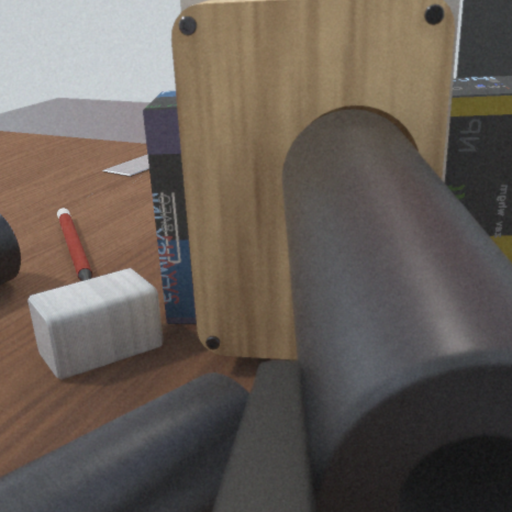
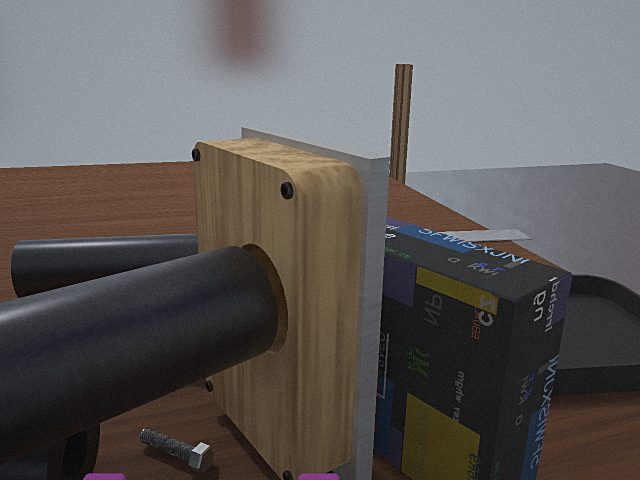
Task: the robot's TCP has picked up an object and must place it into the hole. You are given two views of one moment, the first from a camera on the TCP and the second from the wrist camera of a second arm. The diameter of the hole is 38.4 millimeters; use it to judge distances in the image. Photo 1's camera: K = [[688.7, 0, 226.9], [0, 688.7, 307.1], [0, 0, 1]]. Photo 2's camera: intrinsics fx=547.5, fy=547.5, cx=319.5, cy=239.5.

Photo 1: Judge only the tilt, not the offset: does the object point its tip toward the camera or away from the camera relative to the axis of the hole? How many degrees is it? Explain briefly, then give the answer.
Tip at [347, 176]
50 mm back along its center line: [372, 237]
If it were straight, that would be at [336, 241]
The difference has a component of 7.8 px toward the camera
At about 4.16 px/mm, that's 7.8 / 4.16 = 1.9 mm
Its back end leans asin(1.9 / 50) = 2° that way, so its tip points away from the camera
=> 2° away
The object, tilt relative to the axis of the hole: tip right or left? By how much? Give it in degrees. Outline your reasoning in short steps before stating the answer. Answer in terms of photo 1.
Tip at [347, 176]
50 mm back along its center line: [372, 237]
If it were straight, that would be at [336, 241]
The difference has a component of 35.1 px right
At about 4.49 px/mm, that's 35.1 / 4.49 = 7.8 mm
Its back end leans asin(7.8 / 50) = 9° that way, so its tip points left
=> 9° left
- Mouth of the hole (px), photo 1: [353, 171]
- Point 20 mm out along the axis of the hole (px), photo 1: [350, 192]
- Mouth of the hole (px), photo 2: [258, 298]
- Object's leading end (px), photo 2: [241, 300]
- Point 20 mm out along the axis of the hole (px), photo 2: [204, 312]
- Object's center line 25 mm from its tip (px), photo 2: [175, 322]
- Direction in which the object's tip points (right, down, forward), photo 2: [0.72, -0.20, 0.66]
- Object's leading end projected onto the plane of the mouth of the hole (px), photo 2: [257, 296]
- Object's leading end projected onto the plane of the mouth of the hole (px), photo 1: [348, 171]
